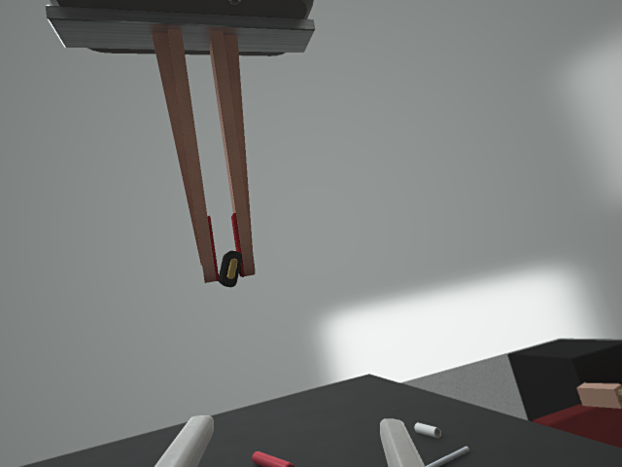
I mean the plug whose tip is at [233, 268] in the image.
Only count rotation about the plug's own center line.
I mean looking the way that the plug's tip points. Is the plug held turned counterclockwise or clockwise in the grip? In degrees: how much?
Counterclockwise, 19.8°

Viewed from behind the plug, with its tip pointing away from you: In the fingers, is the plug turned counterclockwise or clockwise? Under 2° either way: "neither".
Counterclockwise

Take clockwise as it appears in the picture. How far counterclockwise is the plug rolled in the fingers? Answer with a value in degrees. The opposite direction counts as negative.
-19.8

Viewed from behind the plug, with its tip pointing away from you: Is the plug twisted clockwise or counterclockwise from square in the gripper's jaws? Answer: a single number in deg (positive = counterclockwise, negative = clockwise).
19.8
